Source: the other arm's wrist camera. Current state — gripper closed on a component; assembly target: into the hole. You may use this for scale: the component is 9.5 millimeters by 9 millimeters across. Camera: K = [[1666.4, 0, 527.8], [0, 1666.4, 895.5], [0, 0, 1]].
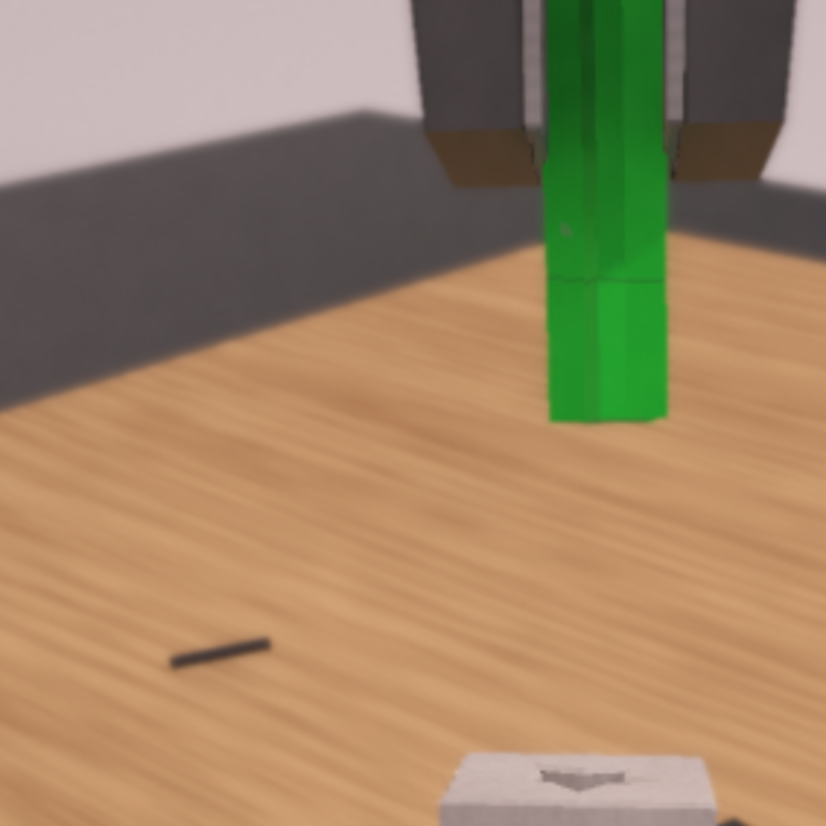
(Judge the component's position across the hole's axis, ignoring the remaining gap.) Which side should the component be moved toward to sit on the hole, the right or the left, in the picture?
left
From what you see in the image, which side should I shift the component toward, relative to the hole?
The left
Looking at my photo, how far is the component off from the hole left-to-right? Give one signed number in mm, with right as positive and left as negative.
+1.9 mm
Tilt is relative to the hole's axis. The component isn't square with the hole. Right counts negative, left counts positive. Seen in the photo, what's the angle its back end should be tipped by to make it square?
-2°
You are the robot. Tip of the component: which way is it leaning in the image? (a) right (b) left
a
